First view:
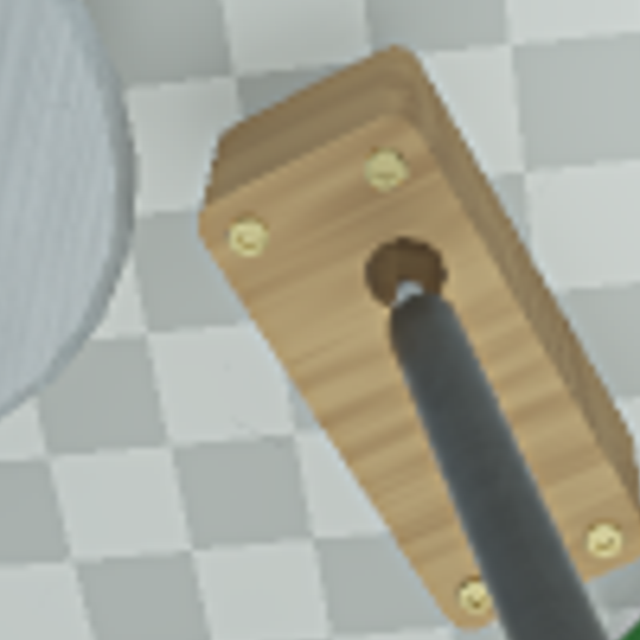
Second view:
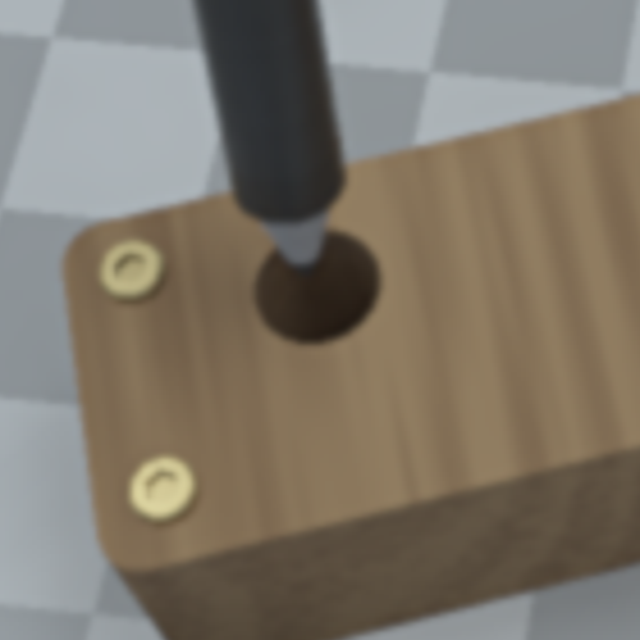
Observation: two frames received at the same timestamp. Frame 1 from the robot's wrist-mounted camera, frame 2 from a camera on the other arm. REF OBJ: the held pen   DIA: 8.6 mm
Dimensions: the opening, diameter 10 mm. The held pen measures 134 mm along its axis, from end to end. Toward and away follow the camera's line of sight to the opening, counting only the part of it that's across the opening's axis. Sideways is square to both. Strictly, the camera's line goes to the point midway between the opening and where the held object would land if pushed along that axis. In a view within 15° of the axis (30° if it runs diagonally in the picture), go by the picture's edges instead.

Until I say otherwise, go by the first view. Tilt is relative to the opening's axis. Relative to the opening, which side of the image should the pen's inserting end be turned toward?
Right

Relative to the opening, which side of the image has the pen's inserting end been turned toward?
Left

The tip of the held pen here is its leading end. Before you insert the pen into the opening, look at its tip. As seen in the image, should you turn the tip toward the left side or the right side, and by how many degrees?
The right side, 11 degrees
